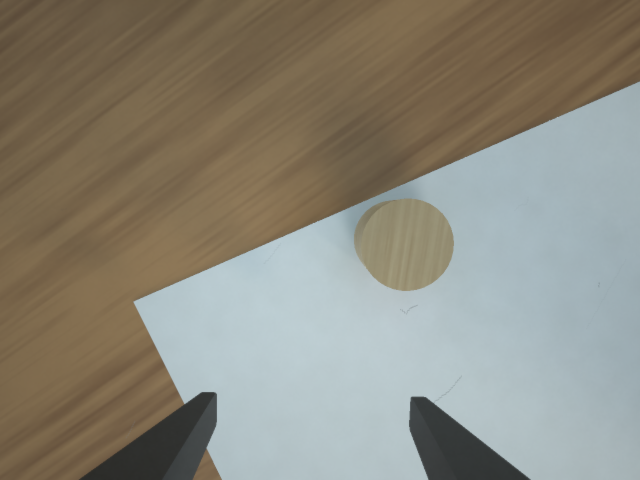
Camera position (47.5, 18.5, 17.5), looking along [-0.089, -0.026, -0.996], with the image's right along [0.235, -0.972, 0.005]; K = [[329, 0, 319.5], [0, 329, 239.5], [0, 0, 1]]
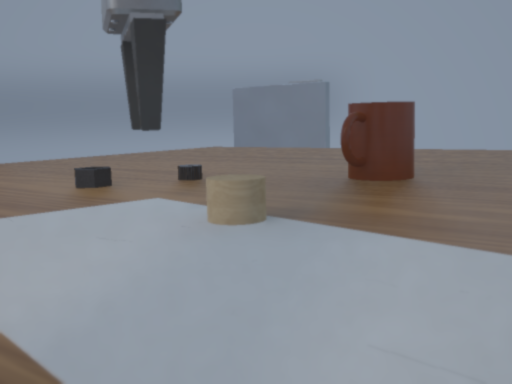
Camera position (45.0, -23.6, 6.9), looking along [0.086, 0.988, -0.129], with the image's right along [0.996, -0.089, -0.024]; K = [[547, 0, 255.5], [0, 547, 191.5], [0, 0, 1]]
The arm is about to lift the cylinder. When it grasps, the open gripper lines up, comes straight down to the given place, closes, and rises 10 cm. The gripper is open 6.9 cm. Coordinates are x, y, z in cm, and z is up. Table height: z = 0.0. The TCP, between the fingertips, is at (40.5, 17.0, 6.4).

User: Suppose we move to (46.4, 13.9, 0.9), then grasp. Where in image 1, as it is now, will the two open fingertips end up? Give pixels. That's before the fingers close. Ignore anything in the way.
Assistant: (334, 249) and (469, 252)

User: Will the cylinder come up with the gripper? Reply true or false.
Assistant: true

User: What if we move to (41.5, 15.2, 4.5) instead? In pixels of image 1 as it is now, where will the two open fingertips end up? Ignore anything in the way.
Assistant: (277, 369) and (444, 373)

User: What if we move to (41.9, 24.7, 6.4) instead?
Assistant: (8, 322) and (207, 326)

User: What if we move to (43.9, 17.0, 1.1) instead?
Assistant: (262, 283) and (398, 287)

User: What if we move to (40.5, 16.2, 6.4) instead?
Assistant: (237, 412) and (429, 416)

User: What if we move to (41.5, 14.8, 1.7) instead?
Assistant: (292, 342) and (431, 345)

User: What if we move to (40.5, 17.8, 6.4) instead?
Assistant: (194, 402) and (387, 406)
